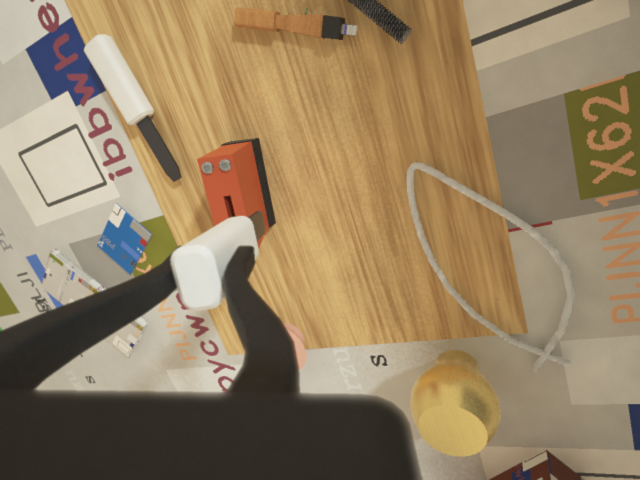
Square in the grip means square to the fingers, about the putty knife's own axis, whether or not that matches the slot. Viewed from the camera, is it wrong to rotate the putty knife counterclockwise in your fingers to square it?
Yes
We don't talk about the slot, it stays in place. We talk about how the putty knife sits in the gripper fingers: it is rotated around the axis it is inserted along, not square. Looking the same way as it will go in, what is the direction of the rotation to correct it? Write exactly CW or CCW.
CW
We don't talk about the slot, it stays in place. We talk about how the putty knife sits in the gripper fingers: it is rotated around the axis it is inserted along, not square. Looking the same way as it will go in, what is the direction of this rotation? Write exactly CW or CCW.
CCW
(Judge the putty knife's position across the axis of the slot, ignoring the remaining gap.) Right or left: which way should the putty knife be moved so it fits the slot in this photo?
left
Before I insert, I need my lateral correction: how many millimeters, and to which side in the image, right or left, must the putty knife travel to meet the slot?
19.8 mm, left
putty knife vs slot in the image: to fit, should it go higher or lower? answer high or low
high
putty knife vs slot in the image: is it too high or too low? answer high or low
low
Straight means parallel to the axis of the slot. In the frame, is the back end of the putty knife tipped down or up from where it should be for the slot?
up
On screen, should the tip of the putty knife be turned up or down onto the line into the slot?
up
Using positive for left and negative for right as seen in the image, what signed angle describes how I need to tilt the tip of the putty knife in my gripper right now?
2°
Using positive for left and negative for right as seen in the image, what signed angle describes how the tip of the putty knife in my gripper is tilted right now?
-2°
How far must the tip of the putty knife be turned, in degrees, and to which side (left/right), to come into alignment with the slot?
2 degrees, left
